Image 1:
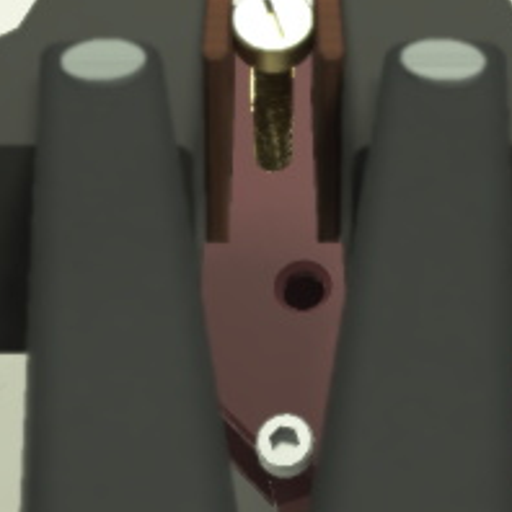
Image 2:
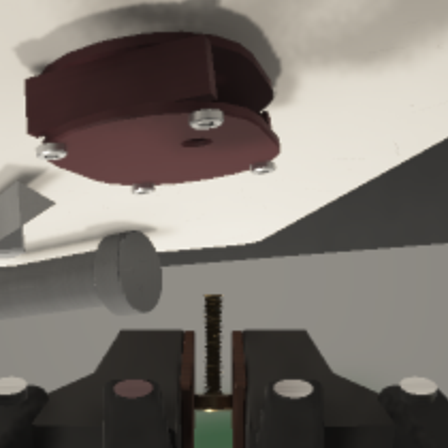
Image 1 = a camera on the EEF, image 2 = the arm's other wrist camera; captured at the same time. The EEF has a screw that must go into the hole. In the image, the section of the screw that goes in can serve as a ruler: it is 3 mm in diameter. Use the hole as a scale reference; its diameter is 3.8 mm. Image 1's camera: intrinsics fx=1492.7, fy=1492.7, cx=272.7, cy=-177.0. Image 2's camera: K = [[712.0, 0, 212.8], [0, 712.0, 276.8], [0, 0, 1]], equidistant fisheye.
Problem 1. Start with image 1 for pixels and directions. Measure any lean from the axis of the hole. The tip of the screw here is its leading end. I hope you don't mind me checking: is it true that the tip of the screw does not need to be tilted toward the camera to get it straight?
No
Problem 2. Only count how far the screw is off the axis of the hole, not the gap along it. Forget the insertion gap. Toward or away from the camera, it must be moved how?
Away from the camera
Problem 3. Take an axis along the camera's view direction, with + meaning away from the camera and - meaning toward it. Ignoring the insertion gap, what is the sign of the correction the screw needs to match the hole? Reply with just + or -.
+
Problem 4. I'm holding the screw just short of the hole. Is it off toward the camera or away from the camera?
It's off toward the camera.
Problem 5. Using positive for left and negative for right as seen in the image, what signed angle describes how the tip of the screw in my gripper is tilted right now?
5.9°
